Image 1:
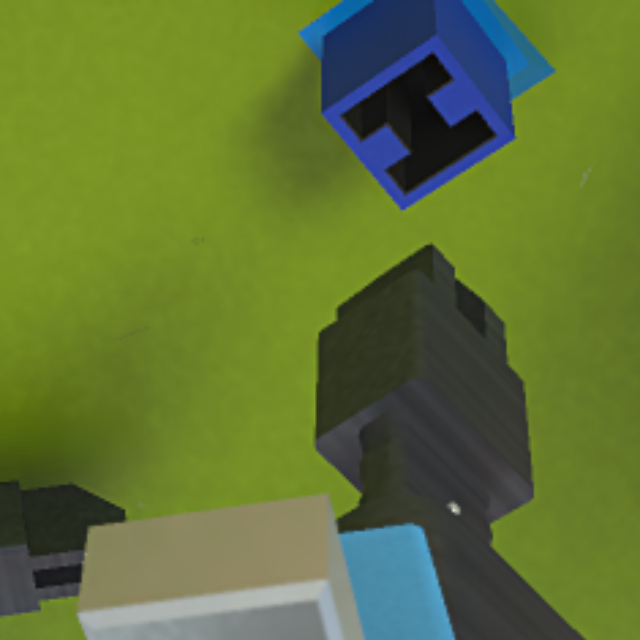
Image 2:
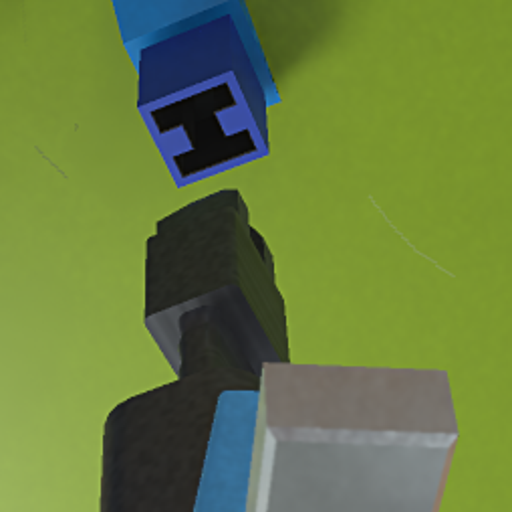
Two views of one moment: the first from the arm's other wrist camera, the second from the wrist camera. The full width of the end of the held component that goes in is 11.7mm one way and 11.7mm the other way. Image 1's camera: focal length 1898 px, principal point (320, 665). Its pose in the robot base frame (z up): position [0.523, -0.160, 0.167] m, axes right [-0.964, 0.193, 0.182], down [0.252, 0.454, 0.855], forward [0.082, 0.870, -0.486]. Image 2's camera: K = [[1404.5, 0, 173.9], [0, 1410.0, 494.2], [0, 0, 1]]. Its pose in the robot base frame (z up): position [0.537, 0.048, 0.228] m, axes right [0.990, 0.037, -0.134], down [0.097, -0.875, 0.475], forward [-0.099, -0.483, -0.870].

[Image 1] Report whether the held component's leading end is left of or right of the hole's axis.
Left
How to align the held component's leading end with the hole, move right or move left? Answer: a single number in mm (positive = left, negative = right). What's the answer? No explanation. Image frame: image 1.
-0.7
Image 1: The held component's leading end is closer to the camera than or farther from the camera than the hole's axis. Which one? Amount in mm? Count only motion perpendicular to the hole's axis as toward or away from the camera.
2.7 mm farther
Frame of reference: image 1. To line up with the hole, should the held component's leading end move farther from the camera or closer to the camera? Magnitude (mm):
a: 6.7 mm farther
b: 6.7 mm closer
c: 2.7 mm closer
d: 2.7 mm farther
c
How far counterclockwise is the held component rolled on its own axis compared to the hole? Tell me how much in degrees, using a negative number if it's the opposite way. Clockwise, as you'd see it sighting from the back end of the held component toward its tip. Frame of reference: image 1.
2.3
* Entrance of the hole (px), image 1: (418, 126)
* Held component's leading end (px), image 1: (419, 274)
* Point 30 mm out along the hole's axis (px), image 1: (427, 284)
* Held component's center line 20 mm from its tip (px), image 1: (423, 398)
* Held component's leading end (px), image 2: (214, 209)
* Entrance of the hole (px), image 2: (204, 131)
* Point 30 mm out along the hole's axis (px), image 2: (205, 250)
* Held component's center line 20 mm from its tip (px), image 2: (217, 300)
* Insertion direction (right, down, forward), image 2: [0.01, -0.71, 0.70]
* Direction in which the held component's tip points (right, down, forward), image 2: [0.00, -0.71, 0.70]
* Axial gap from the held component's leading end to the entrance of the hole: 24.1 mm
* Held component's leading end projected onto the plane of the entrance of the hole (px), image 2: (212, 116)
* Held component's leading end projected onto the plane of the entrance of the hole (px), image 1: (413, 148)
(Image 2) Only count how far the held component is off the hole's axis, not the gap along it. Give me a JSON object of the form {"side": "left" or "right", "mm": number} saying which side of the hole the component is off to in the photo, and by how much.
{"side": "right", "mm": 1.2}
